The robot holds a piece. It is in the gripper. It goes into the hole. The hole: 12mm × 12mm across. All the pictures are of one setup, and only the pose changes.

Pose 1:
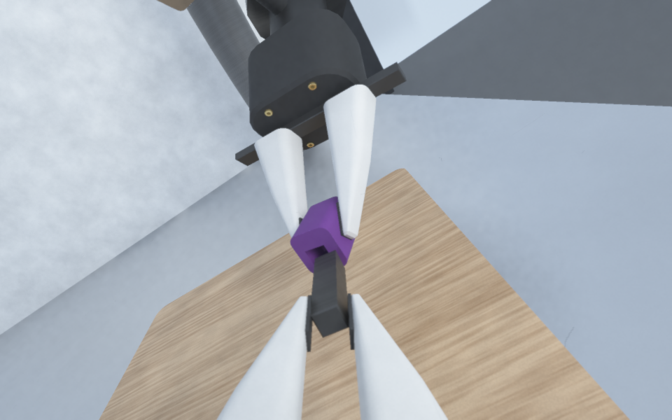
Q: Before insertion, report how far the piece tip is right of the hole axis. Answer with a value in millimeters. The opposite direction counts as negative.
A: +6
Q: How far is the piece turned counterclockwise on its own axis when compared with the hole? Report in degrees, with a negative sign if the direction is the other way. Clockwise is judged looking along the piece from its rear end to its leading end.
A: -5
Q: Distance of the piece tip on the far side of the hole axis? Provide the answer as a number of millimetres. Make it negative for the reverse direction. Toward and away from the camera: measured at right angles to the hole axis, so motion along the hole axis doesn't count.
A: -3

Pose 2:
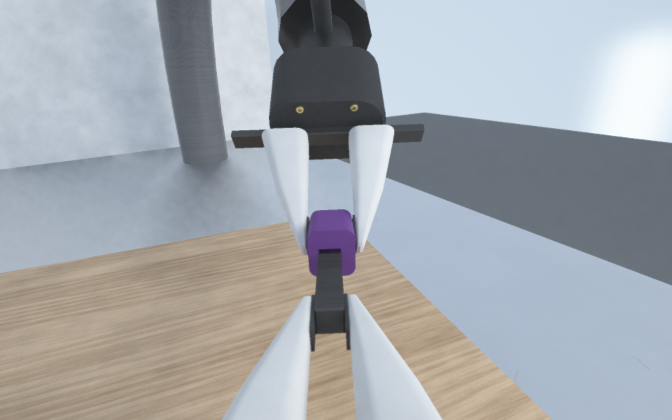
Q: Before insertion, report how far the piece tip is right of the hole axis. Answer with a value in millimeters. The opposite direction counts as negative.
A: 0
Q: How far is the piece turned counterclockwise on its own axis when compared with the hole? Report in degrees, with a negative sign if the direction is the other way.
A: 0
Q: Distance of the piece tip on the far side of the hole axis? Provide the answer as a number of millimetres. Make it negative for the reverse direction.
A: 0

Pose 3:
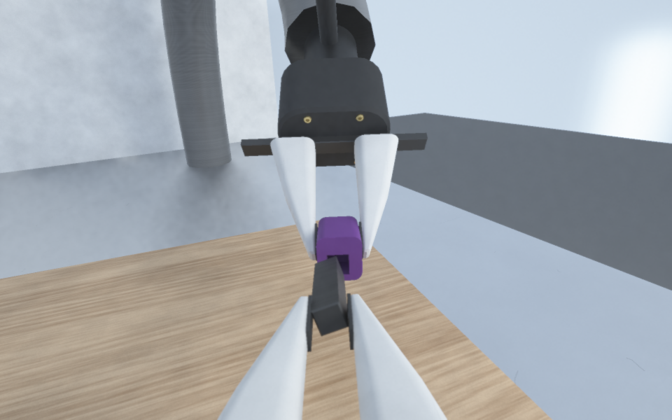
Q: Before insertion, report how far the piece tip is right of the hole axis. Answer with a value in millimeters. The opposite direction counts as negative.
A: -5
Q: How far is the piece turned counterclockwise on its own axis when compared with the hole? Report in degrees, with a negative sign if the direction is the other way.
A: +18
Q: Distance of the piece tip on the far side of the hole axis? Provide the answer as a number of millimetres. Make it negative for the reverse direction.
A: -3

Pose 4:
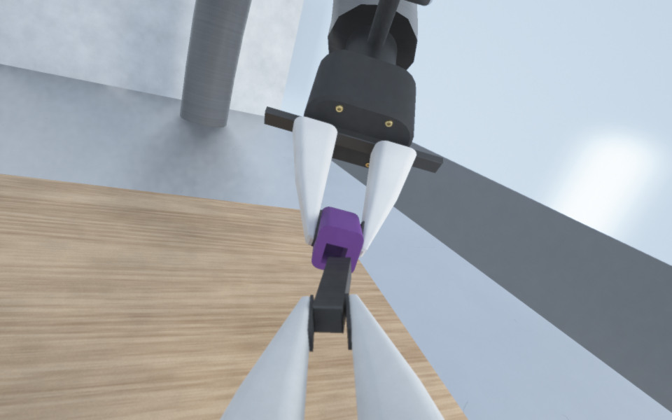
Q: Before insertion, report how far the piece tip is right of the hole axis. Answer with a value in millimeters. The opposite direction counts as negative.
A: +3
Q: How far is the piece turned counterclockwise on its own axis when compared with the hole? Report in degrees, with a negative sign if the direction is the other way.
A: +18
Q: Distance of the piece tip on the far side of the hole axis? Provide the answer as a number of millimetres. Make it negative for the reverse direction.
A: +1

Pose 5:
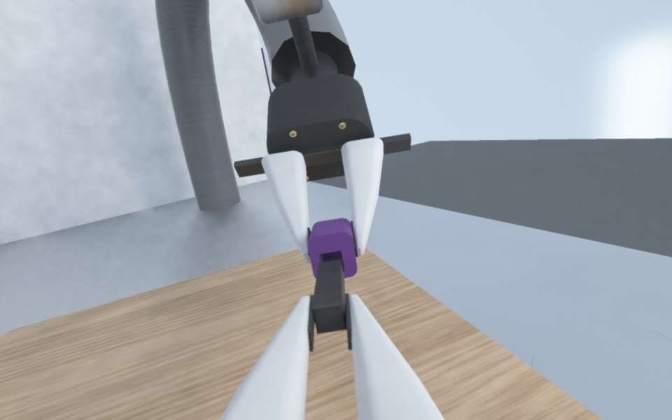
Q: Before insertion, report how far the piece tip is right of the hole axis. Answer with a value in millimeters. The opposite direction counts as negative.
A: 0
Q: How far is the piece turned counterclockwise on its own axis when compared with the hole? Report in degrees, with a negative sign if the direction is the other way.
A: 0
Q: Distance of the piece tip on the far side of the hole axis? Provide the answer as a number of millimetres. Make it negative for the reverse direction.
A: 0

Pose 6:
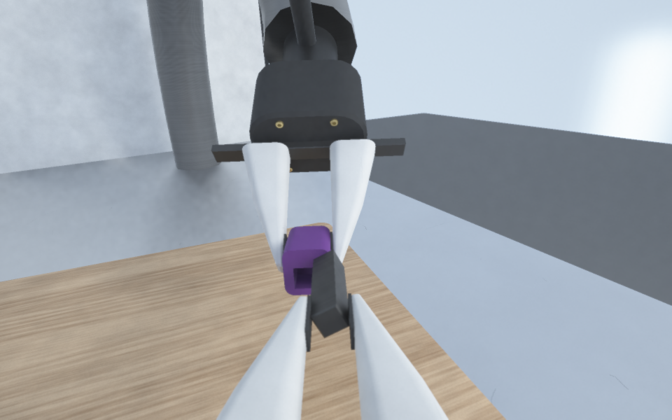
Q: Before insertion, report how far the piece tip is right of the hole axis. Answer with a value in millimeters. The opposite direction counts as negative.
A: +11
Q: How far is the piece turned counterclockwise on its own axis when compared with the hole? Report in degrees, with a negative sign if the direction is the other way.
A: +26
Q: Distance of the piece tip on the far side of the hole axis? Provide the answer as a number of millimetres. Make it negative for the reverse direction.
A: -10

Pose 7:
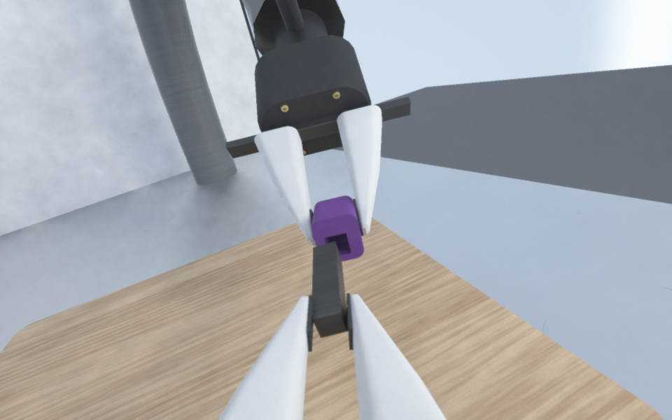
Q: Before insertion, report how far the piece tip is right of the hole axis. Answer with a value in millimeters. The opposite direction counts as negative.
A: -5
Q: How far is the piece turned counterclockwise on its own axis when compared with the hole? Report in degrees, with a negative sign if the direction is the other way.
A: +3
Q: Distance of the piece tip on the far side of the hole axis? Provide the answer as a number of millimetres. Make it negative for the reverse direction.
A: -1
